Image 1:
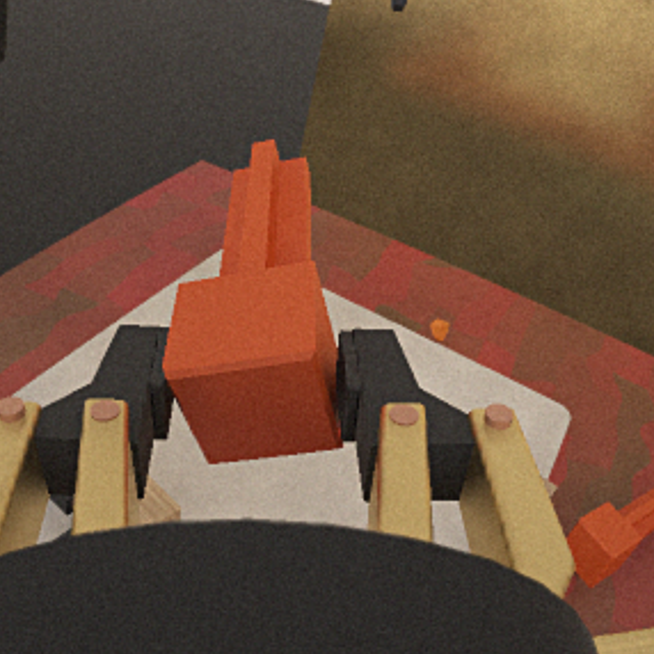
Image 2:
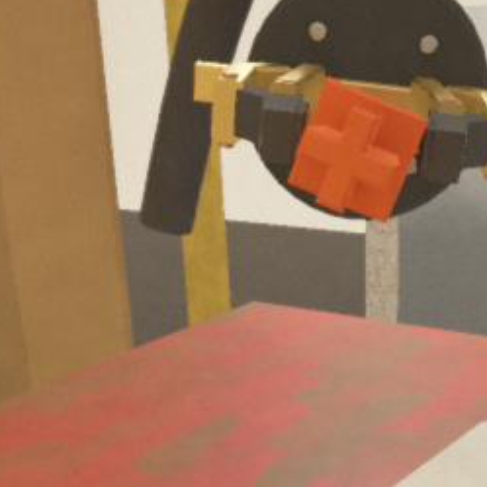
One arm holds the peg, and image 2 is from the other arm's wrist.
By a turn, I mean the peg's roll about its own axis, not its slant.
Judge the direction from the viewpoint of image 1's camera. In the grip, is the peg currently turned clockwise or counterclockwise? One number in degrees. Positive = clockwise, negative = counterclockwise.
-15
